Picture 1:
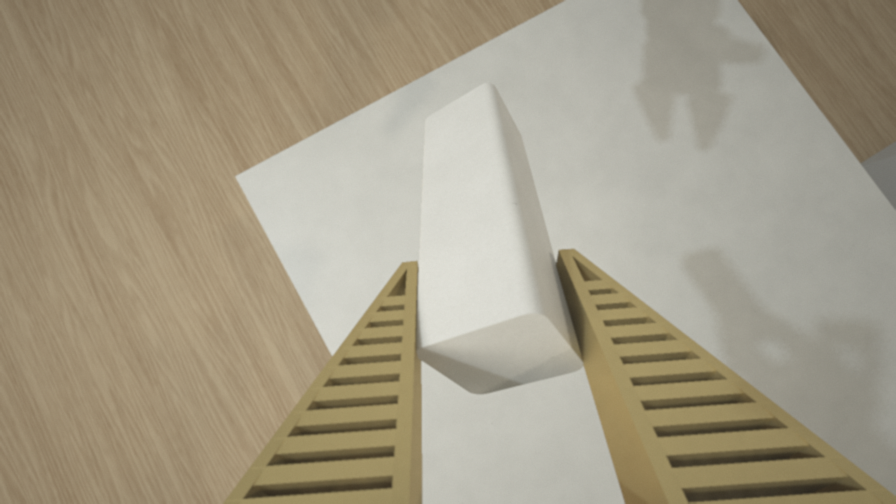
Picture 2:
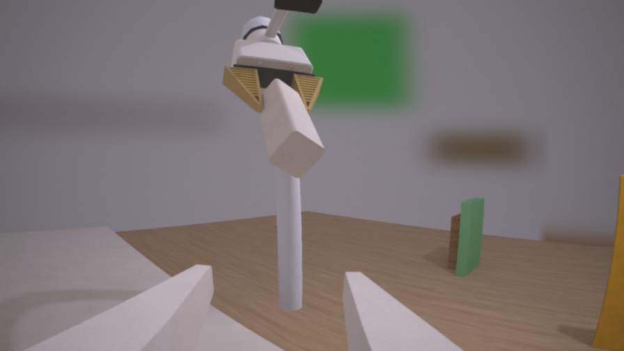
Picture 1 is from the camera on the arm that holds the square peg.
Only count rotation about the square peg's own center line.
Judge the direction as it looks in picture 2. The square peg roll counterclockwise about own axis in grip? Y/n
No
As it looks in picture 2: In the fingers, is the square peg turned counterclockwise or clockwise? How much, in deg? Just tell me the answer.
Clockwise, 28°
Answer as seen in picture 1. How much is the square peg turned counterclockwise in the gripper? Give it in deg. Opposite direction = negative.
28
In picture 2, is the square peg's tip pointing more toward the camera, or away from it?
Toward
